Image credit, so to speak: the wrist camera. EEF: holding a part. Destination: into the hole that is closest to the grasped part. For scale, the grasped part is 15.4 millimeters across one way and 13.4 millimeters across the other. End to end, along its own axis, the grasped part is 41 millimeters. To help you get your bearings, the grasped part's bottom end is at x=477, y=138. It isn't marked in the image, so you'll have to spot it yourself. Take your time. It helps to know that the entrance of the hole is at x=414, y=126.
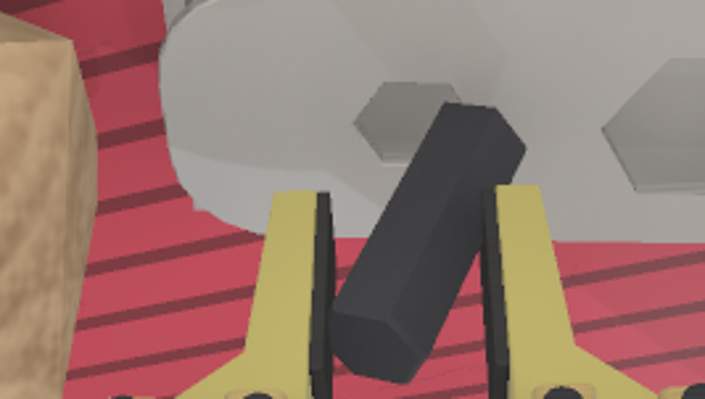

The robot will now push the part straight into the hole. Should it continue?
No. Swing the part's rear end 22 deg right, pivoting on its tip. Turn it 12 deg clockwise, as seen from its rear end. Shift the part 9.0 mm left and 0.8 mm farther from the camera. Then slide it straight in.

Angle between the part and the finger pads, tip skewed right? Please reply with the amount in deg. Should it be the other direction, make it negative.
22

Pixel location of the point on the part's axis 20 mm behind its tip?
x=427, y=235

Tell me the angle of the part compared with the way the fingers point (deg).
22

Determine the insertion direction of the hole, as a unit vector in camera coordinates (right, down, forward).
[0.01, -0.77, 0.63]

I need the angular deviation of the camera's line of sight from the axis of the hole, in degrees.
42

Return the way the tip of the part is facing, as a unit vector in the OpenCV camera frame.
[0.38, -0.72, 0.58]

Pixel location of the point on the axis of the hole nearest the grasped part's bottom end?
x=414, y=145

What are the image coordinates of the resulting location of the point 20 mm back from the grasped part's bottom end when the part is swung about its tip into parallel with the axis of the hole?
x=483, y=242

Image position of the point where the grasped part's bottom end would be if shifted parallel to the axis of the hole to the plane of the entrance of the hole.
x=476, y=119
